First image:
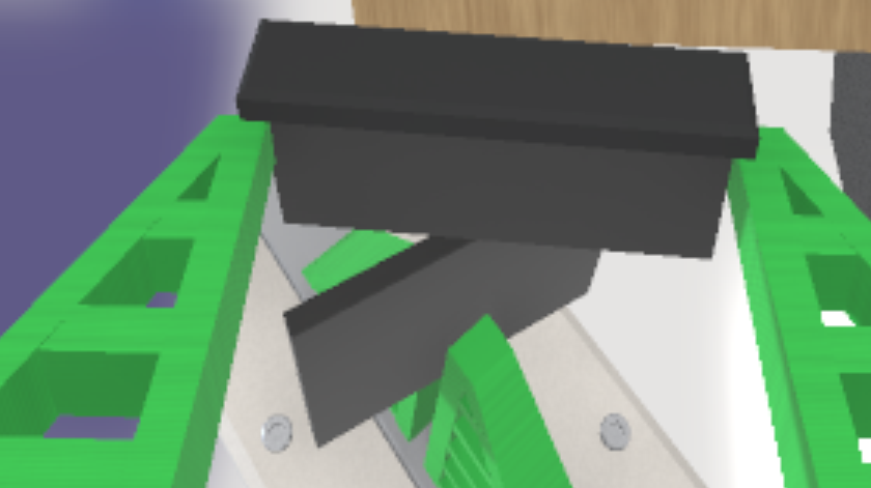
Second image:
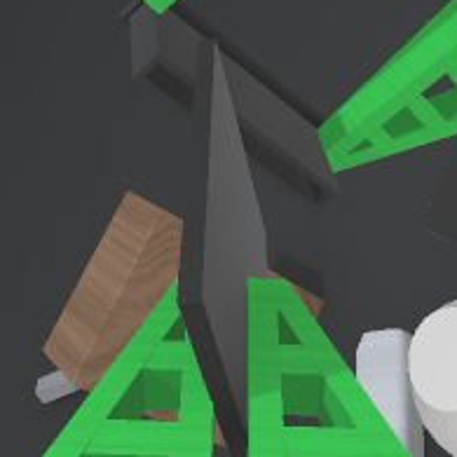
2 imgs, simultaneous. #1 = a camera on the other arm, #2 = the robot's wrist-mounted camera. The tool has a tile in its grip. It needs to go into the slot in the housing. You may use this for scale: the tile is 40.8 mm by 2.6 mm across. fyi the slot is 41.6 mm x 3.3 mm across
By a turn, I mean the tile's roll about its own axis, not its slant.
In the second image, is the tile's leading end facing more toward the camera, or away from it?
Away
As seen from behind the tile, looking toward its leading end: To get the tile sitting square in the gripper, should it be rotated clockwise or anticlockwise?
Clockwise
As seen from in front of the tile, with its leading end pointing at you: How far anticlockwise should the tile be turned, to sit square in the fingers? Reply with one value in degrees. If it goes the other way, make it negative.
+12
